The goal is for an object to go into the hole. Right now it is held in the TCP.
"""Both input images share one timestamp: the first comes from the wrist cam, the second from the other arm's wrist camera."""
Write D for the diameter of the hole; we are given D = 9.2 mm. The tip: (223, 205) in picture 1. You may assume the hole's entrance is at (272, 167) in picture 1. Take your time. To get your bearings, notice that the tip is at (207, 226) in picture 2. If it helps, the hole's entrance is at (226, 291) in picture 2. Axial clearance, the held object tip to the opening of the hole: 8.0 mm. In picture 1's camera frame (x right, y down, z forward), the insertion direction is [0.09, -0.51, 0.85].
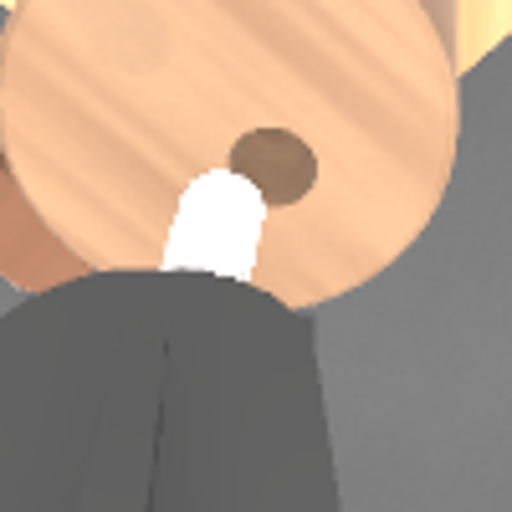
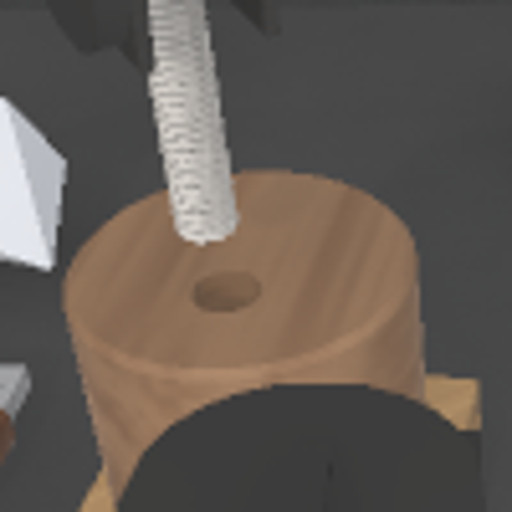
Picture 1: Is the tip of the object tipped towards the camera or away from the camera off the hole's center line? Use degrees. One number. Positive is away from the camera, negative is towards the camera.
0

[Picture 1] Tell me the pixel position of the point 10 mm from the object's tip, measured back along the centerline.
(208, 261)

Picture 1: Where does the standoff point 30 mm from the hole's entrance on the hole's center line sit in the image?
(232, 344)

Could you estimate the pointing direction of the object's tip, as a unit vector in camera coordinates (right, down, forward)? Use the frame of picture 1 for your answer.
[0.09, -0.51, 0.85]

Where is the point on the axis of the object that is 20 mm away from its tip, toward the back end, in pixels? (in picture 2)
(184, 88)

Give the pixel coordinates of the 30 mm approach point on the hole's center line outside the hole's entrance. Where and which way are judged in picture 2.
(193, 86)

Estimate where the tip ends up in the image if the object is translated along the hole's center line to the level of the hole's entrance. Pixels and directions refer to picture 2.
(215, 276)

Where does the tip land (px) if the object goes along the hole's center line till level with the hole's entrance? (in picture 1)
(234, 164)
